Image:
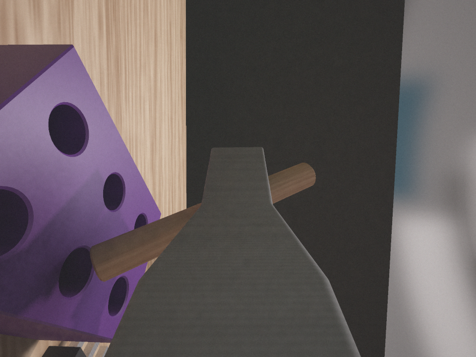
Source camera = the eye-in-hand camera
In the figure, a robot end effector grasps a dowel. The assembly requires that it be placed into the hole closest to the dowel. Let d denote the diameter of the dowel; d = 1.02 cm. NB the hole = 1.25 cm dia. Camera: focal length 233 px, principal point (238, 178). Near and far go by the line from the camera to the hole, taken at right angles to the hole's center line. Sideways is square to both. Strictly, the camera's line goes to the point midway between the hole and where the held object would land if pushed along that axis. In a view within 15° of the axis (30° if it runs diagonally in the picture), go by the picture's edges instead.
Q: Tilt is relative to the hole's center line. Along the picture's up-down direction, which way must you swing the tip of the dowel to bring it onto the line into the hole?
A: Upward
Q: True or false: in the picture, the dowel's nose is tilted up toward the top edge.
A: False
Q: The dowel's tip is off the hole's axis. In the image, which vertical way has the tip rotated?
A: Down
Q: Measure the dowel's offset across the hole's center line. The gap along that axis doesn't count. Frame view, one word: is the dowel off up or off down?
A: up
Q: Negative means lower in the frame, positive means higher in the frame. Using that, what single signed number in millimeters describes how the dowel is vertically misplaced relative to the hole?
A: +1.9 mm
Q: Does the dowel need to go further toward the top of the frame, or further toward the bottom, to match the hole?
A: Further toward the bottom
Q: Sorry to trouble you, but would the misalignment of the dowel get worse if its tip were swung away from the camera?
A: No
